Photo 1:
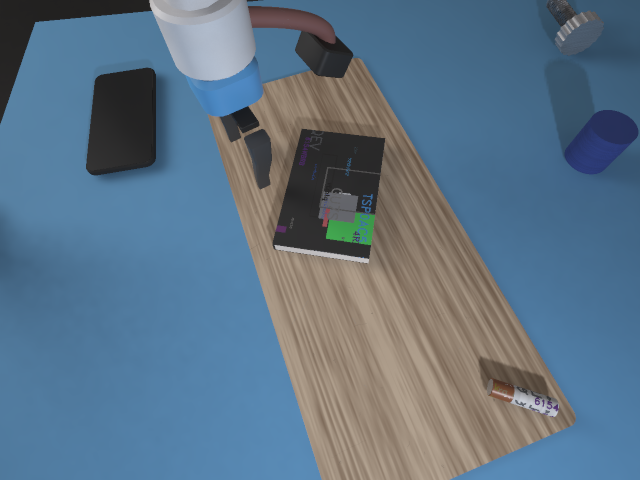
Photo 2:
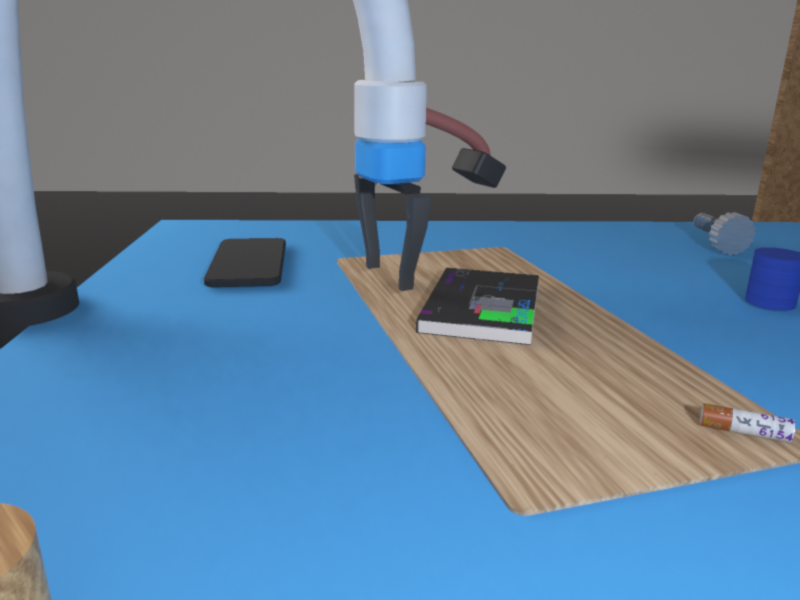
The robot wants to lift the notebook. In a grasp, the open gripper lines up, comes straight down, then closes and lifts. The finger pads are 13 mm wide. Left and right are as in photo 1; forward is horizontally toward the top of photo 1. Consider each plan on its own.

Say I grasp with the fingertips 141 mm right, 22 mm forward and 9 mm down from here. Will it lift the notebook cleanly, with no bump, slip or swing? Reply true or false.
false

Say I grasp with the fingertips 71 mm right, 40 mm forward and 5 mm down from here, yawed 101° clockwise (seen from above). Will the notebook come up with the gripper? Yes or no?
No

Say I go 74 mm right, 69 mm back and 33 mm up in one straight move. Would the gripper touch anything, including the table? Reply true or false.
false

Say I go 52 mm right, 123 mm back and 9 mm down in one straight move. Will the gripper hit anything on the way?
Yes

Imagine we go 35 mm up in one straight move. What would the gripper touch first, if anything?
Nothing

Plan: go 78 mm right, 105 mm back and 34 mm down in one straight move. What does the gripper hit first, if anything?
The notebook

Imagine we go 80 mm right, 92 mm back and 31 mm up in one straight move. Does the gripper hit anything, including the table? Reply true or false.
false
